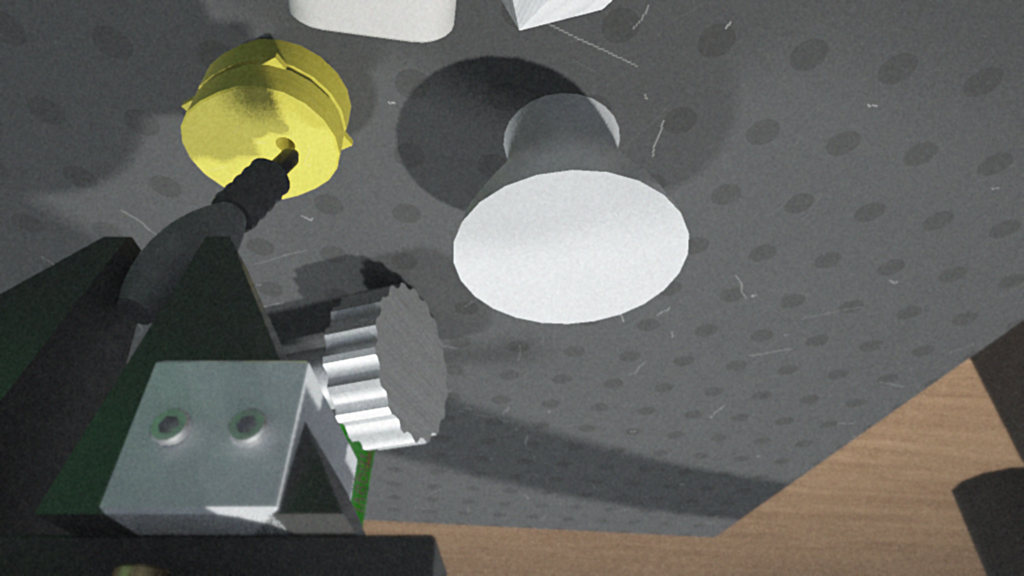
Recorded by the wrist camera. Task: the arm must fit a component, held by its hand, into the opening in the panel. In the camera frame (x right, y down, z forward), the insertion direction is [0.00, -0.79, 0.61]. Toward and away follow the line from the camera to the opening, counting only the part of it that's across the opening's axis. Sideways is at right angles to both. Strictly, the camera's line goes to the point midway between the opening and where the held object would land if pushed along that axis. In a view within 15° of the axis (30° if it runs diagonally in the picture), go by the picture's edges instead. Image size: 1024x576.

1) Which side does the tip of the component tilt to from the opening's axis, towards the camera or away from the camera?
away
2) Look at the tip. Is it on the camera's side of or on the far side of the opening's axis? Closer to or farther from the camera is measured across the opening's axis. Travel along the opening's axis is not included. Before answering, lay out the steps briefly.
Tip at (294, 152), opening at (285, 144)
Gap along the axis ≈ 7.9 mm
Pushed straight in, it lands at (302, 127)
Its miss has a component of 22.2 px towards the camera
Scale that way ≈ 3.57 px/mm
Offset = 22.2 / 3.57 = 6.2 mm
So: camera's side
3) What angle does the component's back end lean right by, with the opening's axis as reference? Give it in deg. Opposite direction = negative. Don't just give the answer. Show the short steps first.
Tip at (294, 152)
30 mm back along its center line: (202, 244)
If it were straight, that would be at (257, 271)
The difference has a component of 60.7 px left
At about 6.59 px/mm, that's 60.7 / 6.59 = 9.2 mm
Its back end leans asin(9.2 / 30) = 18° that way, so its tip points right
So: -18
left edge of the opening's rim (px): (275, 141)
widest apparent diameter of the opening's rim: 21 px
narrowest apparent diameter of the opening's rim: 14 px
